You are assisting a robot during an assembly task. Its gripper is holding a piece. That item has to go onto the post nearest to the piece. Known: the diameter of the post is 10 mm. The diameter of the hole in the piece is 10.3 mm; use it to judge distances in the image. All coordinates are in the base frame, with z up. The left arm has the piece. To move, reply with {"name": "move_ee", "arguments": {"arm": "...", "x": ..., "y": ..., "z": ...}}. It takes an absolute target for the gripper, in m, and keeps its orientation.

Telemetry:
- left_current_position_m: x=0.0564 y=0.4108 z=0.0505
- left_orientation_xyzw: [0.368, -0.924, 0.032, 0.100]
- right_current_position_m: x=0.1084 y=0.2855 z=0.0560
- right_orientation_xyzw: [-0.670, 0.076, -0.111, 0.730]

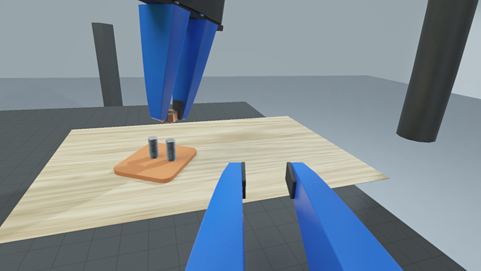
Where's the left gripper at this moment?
x=0.0564 y=0.4108 z=0.0505

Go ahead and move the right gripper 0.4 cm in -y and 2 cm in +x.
{"name": "move_ee", "arguments": {"arm": "right", "x": 0.1284, "y": 0.2815, "z": 0.0560}}
